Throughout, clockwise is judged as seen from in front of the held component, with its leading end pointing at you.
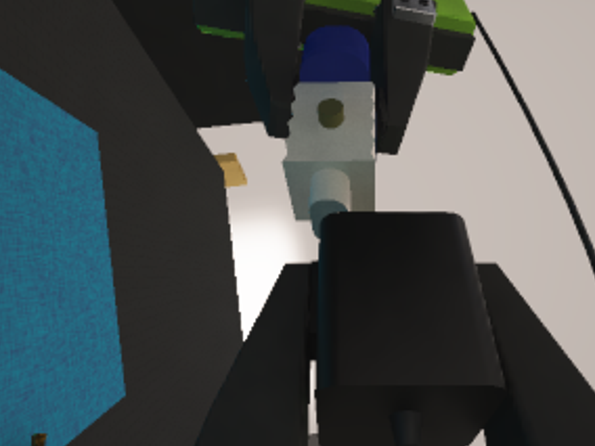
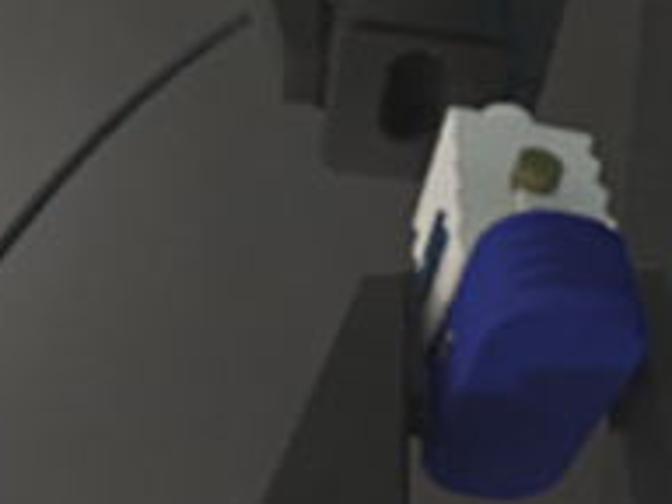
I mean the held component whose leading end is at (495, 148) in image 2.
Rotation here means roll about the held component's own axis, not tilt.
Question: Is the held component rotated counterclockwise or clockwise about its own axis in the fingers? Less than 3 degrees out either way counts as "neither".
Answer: counterclockwise
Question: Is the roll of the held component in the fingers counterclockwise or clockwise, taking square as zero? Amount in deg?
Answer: counterclockwise, 14 degrees
